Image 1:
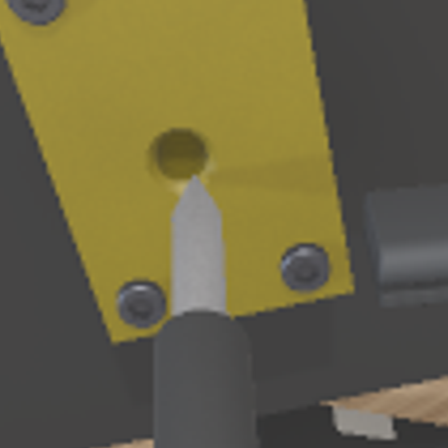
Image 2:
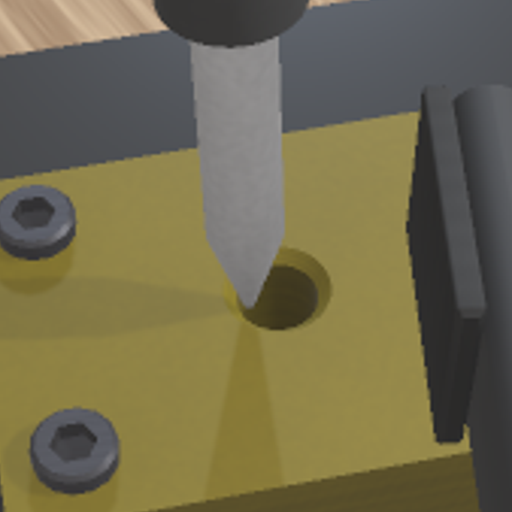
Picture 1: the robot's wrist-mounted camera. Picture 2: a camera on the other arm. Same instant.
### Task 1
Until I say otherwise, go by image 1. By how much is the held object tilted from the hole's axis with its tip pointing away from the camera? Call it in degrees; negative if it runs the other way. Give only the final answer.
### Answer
-1

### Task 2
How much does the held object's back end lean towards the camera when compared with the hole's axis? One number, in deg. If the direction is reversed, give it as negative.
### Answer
-1

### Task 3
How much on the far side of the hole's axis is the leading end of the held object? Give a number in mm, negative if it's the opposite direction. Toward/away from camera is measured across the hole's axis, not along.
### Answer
2.1

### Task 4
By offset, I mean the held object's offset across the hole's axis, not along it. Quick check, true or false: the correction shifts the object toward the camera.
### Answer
True

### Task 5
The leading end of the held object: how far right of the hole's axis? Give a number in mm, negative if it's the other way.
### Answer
1.4
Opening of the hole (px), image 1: x=181, y=161
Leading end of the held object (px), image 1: x=194, y=178
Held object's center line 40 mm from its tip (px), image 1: x=204, y=404
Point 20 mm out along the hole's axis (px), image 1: x=187, y=261
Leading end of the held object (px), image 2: x=249, y=303
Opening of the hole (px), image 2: x=277, y=289
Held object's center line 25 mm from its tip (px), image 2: x=235, y=66
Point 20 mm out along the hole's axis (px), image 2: x=274, y=108
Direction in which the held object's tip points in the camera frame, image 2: [0.03, 0.62, 0.78]
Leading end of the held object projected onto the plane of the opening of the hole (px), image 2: x=249, y=304
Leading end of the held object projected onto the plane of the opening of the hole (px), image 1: x=194, y=177
